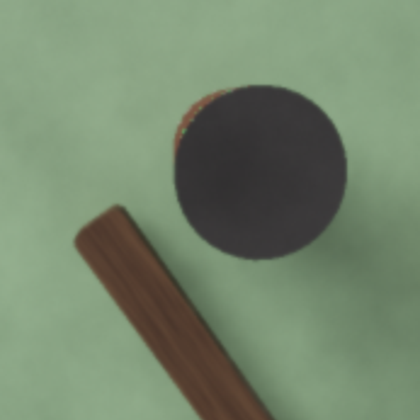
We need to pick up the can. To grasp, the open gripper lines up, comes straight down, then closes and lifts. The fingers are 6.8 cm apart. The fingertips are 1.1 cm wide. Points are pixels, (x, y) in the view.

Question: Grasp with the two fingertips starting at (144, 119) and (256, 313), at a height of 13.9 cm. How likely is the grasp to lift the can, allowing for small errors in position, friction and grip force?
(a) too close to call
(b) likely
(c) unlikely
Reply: c
